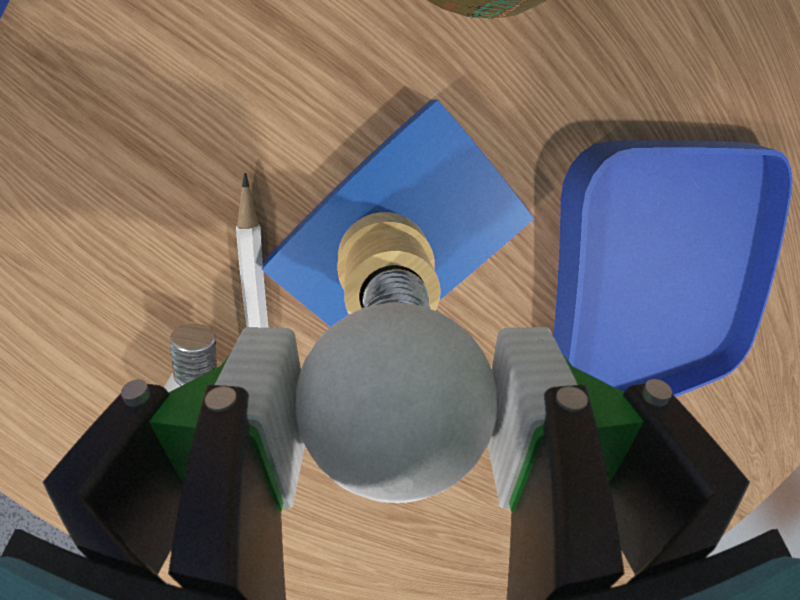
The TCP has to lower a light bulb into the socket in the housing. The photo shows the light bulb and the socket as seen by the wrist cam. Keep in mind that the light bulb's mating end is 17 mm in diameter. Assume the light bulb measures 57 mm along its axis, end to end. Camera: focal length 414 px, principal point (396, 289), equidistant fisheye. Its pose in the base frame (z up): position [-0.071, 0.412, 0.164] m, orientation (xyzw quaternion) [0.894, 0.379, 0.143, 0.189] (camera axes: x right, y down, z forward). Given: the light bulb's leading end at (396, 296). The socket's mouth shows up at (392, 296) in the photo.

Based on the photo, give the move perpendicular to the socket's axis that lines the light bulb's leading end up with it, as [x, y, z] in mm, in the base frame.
[-0.3, -0.8, 0.0]
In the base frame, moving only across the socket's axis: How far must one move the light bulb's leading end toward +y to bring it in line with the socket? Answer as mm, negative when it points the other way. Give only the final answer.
-0.8
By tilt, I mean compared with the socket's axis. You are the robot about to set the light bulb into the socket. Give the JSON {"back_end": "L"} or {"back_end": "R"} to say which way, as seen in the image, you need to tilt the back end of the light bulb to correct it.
{"back_end": "R"}
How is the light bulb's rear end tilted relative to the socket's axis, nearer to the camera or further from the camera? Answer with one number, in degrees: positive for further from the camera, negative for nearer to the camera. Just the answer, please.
1
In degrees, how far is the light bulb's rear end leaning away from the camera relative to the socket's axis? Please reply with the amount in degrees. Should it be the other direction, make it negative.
1
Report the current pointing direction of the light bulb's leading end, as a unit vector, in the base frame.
[0.05, 0.11, -0.99]
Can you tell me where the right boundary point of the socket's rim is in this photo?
(425, 288)
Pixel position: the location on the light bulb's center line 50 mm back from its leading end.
(396, 452)
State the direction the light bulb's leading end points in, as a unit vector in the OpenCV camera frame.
[0.00, -0.49, 0.87]
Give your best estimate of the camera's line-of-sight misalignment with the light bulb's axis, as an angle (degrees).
30 degrees
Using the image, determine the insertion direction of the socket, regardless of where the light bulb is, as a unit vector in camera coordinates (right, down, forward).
[-0.11, -0.45, 0.89]
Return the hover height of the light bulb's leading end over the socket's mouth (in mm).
1.1 mm
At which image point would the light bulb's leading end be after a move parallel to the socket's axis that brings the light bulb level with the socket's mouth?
(395, 295)
